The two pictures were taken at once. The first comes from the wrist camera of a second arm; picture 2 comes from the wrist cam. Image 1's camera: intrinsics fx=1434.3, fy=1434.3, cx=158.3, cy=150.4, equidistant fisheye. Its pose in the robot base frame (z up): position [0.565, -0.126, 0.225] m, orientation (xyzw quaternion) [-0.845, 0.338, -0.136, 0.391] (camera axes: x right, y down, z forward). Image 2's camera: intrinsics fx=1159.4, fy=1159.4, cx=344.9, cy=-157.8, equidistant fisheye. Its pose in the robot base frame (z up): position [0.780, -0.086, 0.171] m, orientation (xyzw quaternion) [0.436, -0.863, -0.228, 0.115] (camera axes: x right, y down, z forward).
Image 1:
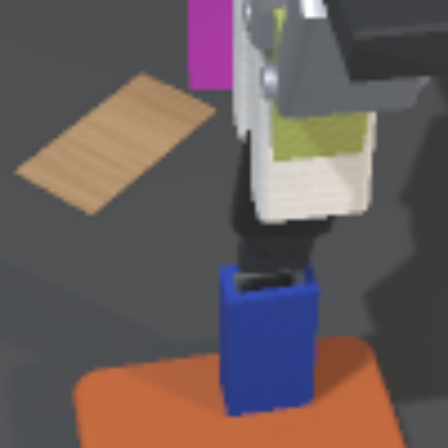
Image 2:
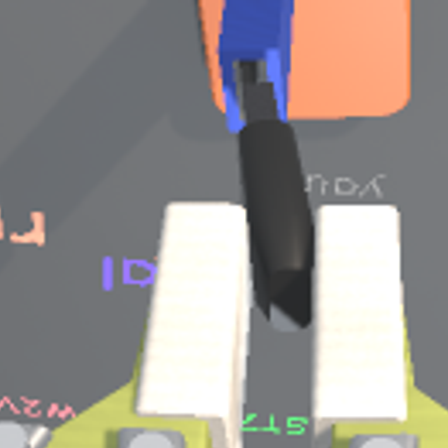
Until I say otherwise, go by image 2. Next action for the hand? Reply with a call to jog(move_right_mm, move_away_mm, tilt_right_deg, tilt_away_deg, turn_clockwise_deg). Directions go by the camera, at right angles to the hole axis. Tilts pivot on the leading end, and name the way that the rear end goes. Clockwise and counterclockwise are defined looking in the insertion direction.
jog(-1.3, 0.3, -8, 7, -2)
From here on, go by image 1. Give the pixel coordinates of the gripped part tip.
(271,262)
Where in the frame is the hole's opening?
(268,278)
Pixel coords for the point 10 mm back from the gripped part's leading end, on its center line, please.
(279,227)
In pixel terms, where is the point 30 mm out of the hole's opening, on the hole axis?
(271,151)
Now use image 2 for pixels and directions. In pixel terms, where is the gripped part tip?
(259,114)
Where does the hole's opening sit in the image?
(252,91)
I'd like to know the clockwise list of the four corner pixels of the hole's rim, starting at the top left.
(232,60), (265,59), (272,121), (240,121)
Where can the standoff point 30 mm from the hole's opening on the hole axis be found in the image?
(238,242)
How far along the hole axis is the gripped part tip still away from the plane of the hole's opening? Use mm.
5.3 mm
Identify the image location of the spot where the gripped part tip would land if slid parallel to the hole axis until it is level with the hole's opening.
(261,90)
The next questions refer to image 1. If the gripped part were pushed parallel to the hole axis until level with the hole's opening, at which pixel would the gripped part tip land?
(270,283)
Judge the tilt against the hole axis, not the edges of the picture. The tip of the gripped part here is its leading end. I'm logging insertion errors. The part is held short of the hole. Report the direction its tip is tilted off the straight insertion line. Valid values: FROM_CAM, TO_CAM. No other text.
FROM_CAM
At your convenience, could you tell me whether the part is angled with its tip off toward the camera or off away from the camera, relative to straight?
Away
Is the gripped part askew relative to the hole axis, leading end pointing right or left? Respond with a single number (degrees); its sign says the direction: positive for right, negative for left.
-7
